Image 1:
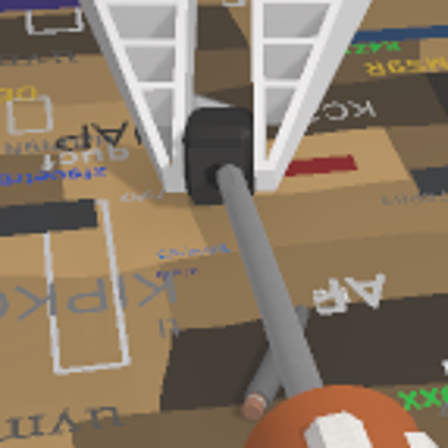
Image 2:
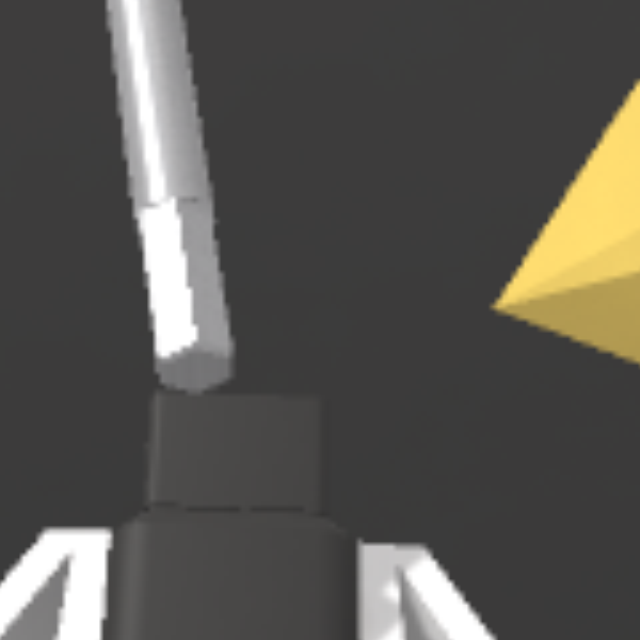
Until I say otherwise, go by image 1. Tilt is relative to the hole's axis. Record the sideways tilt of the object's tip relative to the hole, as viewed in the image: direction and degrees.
Left, 10.1°

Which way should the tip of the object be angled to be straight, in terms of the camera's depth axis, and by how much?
Away from the camera, 2.9°

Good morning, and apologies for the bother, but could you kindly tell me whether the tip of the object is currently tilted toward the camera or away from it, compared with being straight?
Toward

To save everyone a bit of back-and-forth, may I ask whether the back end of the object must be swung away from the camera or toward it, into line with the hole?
Toward

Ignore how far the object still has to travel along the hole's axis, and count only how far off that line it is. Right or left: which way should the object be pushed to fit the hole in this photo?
It should be pushed to the left.

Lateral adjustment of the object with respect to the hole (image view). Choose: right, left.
Left

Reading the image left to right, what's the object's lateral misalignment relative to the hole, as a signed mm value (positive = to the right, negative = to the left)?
+2 mm

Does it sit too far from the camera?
No.

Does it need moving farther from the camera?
Yes.

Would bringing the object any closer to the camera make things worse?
Yes
